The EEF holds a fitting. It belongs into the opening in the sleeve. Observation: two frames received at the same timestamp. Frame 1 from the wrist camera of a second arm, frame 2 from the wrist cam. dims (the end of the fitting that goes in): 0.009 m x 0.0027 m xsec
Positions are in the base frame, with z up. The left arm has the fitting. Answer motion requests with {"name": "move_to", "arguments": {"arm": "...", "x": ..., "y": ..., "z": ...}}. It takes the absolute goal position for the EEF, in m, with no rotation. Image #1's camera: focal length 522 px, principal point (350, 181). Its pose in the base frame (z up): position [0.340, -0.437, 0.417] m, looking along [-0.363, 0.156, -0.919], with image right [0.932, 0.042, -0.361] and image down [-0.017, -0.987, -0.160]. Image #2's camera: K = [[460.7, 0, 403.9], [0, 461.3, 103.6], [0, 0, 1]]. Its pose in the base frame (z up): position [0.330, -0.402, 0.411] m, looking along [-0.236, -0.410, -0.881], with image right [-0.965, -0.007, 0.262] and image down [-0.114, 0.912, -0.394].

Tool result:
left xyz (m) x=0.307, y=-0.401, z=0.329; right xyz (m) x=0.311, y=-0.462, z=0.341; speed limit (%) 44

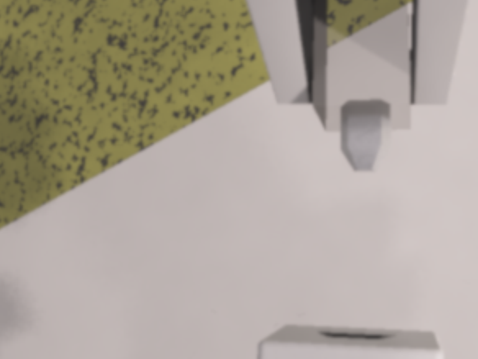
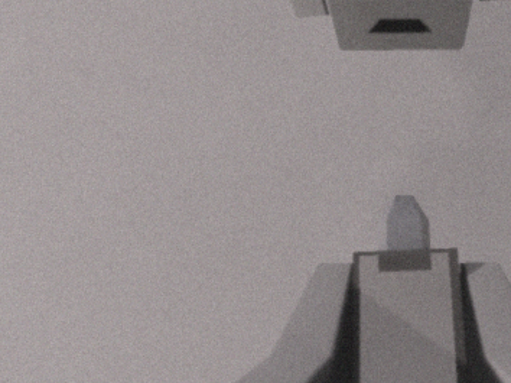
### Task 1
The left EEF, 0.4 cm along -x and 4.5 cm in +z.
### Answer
{"name": "move_to", "arguments": {"arm": "left", "x": 0.303, "y": -0.401, "z": 0.374}}
